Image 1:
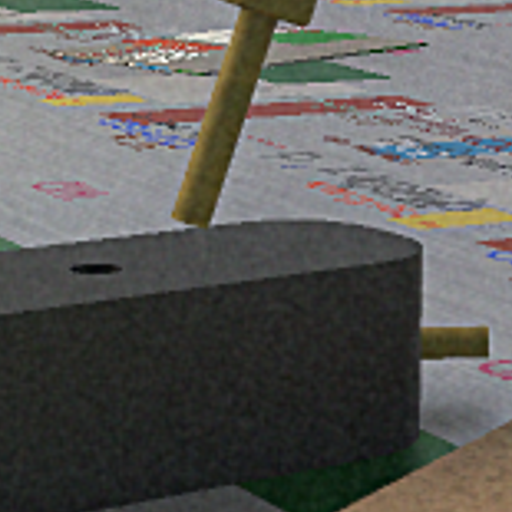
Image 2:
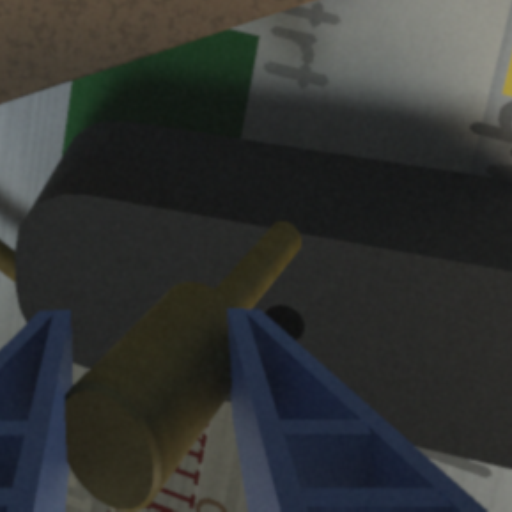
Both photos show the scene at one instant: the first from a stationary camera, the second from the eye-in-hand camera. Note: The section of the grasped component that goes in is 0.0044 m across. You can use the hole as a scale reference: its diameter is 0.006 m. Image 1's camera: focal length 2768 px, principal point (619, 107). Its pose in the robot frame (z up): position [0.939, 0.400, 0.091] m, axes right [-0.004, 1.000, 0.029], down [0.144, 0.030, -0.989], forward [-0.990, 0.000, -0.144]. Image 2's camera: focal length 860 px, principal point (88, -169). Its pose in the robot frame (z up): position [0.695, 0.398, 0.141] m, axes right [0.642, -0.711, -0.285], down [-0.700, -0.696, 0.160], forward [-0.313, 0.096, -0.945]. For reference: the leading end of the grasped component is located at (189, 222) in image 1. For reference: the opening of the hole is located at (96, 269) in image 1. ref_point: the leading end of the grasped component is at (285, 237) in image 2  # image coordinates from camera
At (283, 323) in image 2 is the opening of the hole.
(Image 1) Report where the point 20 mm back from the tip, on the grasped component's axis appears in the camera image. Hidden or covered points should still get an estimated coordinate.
(246, 51)
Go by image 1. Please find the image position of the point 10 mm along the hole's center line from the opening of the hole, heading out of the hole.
(96, 184)
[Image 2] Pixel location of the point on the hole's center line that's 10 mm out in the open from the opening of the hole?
(278, 374)
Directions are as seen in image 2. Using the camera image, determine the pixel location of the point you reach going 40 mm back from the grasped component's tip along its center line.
(134, 414)
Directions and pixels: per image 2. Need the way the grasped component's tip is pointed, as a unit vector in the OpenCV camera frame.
[0.55, -0.03, 0.83]
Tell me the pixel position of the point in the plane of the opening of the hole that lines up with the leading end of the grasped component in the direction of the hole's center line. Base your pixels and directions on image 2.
(289, 201)
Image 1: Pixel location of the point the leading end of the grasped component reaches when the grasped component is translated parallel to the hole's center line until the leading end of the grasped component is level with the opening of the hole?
(189, 299)
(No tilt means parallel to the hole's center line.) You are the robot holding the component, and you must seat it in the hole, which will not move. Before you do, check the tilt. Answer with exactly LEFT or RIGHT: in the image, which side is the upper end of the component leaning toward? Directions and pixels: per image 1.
RIGHT
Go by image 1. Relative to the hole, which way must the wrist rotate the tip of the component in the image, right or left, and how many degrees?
Right, 18 degrees
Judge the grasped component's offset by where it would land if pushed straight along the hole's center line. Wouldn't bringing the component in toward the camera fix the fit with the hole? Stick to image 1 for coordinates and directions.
No
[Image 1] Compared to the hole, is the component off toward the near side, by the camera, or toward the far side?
Toward the near side, 17 mm.
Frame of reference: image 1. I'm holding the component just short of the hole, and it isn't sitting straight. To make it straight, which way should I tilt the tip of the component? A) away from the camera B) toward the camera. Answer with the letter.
A
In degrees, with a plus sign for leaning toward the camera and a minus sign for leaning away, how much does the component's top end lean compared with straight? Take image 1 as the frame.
-4°
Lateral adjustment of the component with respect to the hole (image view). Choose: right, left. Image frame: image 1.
Left
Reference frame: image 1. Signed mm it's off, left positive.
-10 mm
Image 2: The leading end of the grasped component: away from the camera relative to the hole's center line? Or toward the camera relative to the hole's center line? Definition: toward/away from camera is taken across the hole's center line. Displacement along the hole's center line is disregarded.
Toward
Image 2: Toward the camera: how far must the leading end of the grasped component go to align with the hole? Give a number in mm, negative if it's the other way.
-20
